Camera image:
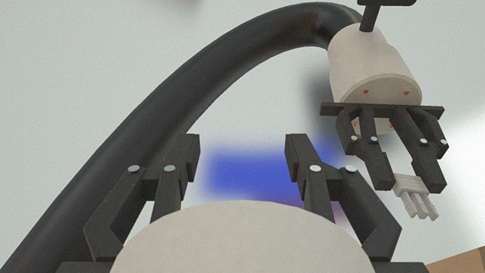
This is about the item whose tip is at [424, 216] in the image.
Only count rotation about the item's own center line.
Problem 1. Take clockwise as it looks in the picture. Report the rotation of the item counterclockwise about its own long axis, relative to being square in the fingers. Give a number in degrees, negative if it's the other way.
-10

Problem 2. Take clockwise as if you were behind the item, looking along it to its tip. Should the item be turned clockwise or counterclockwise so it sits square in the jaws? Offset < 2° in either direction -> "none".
clockwise

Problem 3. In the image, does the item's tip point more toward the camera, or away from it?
toward
